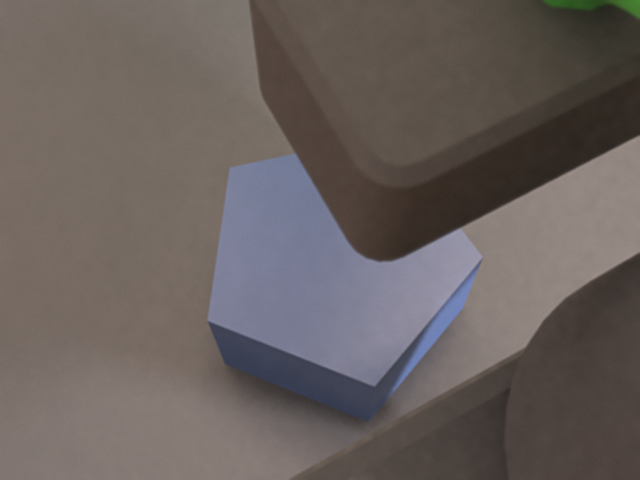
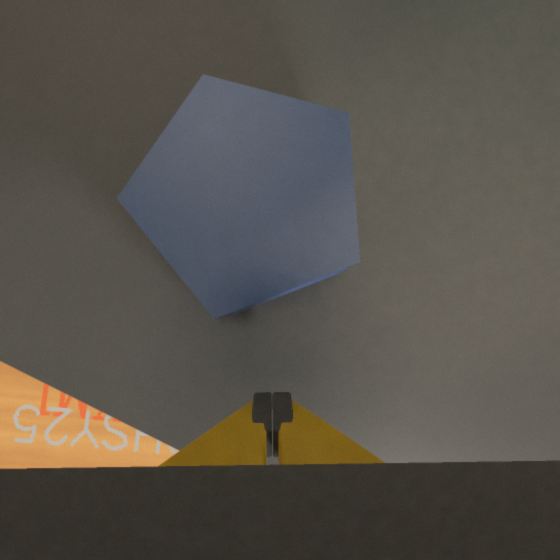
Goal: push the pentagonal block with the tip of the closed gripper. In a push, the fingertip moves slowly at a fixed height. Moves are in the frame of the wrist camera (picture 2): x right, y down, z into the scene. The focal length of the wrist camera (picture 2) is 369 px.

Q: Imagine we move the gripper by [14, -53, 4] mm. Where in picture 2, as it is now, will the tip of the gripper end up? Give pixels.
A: [315, 238]

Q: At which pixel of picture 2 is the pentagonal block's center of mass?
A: [252, 208]

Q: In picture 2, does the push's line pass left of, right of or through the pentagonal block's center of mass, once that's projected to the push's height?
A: Right of it

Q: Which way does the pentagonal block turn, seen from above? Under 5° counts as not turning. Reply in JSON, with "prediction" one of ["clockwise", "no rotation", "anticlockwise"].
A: {"prediction": "anticlockwise"}
